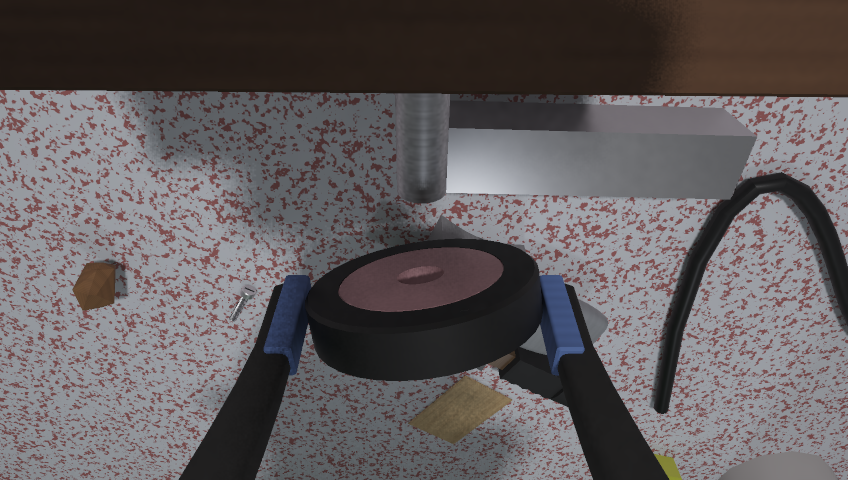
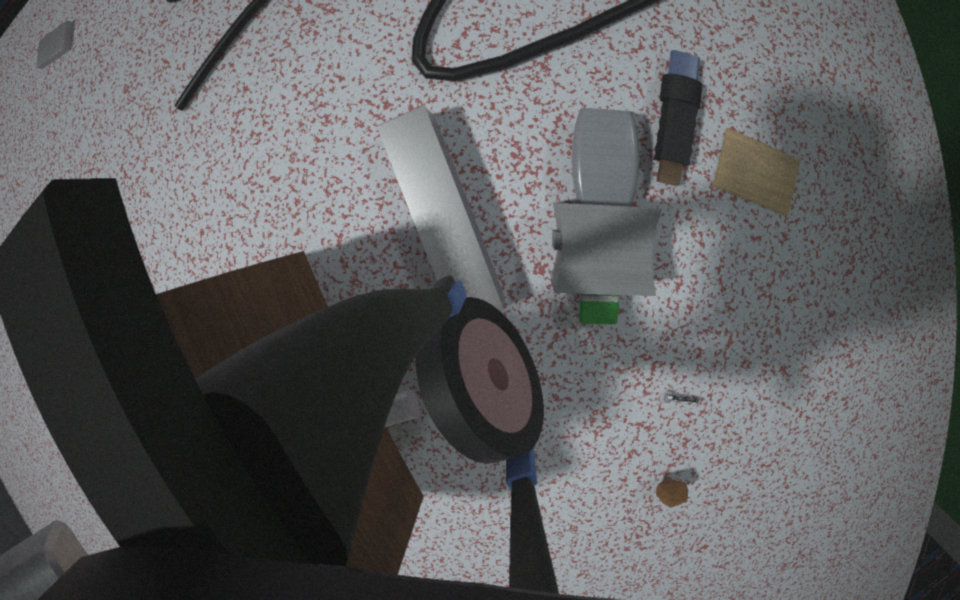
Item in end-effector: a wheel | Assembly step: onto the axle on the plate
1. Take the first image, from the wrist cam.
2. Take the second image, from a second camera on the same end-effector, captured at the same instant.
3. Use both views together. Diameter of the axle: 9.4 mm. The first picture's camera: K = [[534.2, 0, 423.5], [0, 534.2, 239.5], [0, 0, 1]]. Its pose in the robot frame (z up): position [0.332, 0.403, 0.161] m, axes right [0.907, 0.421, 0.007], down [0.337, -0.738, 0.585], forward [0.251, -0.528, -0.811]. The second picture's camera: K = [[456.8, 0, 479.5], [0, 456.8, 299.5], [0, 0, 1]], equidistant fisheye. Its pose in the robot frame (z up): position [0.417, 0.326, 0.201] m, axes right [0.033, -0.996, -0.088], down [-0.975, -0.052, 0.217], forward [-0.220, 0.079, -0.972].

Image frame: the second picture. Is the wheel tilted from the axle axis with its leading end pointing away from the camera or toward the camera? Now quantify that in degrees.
away, 21°
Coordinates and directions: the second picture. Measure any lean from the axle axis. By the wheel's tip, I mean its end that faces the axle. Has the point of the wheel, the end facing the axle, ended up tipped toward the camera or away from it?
Away from it
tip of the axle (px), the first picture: (421,190)
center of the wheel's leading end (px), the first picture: (420,274)
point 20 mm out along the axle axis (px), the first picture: (420,271)
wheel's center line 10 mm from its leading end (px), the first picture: (427,317)
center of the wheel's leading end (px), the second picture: (472,384)
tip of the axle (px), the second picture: (413,403)
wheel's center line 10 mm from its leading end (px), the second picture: (498,374)
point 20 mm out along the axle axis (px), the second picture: (471,384)
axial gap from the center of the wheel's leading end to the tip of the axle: 20.3 mm
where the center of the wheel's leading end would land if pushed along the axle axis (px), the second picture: (412,404)
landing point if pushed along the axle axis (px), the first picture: (421,192)
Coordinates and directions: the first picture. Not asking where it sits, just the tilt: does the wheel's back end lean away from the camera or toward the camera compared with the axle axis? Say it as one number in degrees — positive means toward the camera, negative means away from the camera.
19
